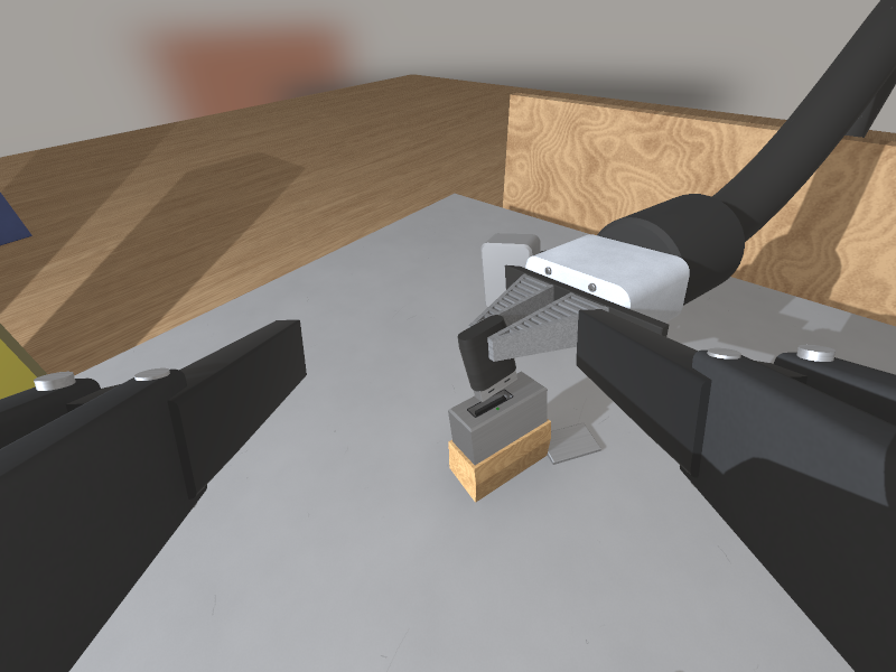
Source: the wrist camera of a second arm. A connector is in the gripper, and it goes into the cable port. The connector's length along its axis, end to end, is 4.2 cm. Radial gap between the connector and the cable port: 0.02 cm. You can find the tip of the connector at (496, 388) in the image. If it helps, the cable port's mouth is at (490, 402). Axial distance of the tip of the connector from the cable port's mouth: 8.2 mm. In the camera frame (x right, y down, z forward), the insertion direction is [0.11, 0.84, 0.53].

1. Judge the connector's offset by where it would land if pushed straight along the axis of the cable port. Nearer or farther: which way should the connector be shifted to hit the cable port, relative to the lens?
Nearer
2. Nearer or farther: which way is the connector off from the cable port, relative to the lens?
Farther
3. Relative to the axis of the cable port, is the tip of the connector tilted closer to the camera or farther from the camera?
Closer
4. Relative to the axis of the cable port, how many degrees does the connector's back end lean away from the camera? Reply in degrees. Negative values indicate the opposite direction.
2
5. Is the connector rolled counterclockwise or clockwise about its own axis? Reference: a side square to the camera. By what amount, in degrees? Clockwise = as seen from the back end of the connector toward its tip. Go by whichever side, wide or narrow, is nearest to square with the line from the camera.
Counterclockwise, 30°
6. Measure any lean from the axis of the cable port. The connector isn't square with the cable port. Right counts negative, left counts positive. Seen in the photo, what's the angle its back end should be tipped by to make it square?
-9°
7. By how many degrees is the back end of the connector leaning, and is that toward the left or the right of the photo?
9°, toward the left.
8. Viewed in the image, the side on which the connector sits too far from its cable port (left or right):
Right
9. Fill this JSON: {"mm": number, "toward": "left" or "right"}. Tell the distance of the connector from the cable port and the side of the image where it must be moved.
{"mm": 4, "toward": "left"}
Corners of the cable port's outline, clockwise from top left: (467, 409), (504, 389), (512, 396), (475, 417)
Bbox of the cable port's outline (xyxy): [467, 389, 512, 417]
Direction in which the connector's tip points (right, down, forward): [0.26, 0.84, 0.47]
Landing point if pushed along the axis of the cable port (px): (497, 398)
